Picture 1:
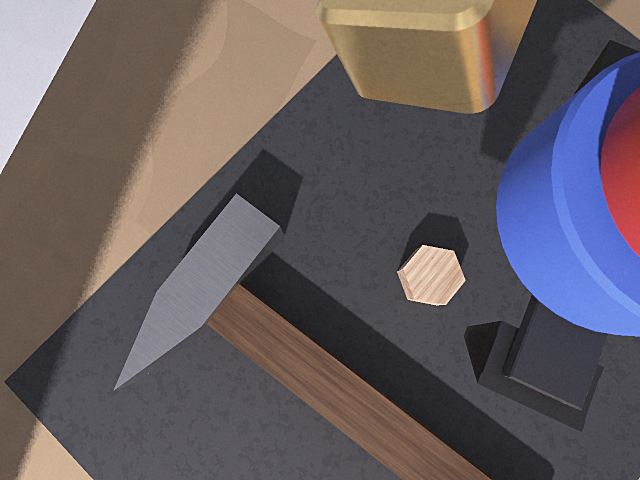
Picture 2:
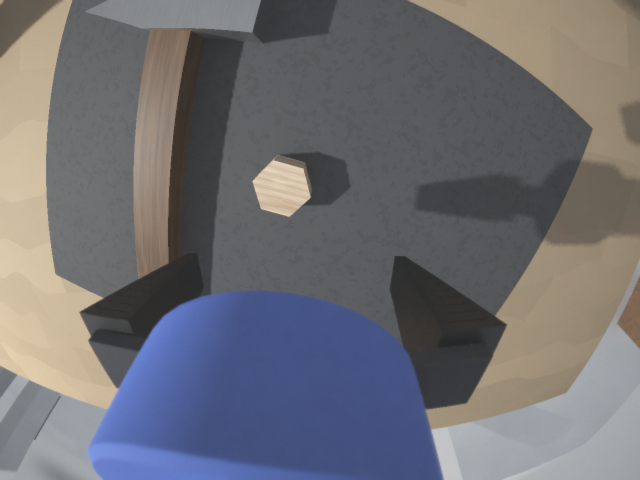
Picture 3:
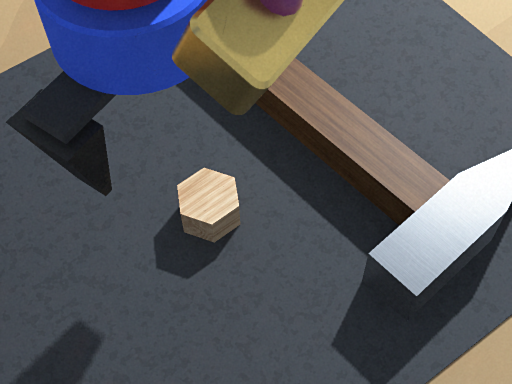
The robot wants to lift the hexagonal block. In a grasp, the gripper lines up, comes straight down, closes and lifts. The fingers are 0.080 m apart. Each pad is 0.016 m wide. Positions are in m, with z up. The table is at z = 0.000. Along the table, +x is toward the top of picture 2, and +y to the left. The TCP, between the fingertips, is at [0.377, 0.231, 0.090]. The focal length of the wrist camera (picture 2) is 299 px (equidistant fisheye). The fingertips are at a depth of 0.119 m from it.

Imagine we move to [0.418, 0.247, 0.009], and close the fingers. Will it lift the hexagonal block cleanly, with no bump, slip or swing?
No

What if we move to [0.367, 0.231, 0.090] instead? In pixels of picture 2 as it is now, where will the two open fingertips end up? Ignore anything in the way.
[204, 289] and [389, 292]

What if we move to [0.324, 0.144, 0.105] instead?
[396, 381] and [528, 362]
